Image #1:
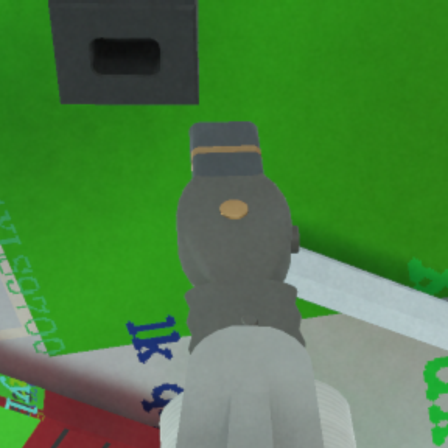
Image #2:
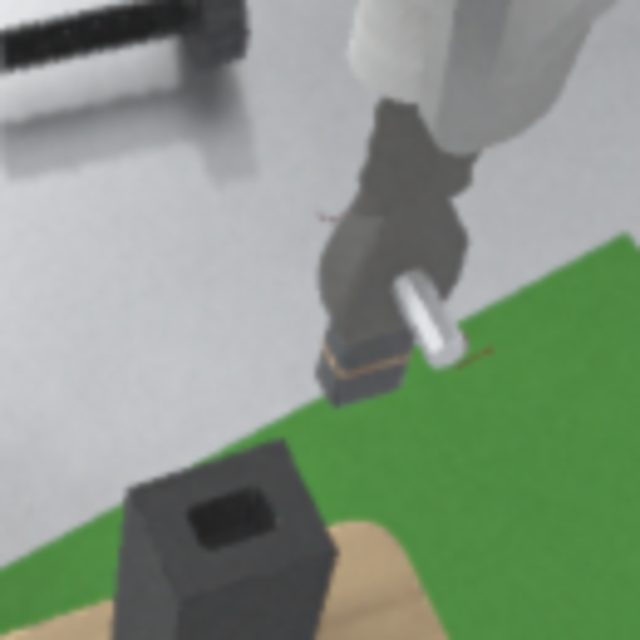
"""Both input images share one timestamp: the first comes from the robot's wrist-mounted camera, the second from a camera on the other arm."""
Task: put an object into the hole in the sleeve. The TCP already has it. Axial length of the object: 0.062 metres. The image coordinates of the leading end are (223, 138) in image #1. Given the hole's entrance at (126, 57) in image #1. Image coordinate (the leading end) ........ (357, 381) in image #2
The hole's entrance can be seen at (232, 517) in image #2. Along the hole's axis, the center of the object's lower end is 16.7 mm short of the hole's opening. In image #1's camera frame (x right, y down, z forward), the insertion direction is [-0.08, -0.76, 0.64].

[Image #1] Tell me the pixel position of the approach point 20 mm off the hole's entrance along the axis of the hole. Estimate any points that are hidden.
(120, 165)
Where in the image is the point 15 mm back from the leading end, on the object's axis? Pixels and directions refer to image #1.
(233, 223)
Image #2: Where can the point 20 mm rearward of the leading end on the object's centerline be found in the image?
(398, 240)
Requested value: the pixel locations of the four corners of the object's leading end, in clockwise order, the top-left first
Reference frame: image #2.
(310, 372), (384, 351), (405, 389), (330, 411)
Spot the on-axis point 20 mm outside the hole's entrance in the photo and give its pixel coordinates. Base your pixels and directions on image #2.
(253, 408)
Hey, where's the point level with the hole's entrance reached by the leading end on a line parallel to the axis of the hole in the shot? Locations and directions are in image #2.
(333, 473)
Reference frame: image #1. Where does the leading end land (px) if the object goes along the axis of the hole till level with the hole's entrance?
(221, 50)
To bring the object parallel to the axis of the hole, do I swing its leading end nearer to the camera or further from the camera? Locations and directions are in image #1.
Nearer
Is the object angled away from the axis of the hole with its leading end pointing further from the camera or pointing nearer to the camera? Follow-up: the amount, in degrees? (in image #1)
Further, 2.7 deg
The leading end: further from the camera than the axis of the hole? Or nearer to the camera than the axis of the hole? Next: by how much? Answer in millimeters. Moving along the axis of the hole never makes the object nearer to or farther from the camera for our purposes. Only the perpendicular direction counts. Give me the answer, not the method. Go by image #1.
Nearer, 2 mm
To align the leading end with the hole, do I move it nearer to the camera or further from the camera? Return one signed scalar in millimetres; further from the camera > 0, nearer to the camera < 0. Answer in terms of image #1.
2
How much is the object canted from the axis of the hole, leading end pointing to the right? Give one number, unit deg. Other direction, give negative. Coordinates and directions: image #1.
-2.9
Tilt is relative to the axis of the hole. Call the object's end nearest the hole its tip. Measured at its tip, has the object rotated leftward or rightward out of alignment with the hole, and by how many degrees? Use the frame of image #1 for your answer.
Leftward, 2.9°
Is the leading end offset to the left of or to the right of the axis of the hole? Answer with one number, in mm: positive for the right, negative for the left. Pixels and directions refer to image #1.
11
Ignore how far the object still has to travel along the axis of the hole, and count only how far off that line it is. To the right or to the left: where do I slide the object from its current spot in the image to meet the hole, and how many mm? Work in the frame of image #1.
To the left, 11 mm
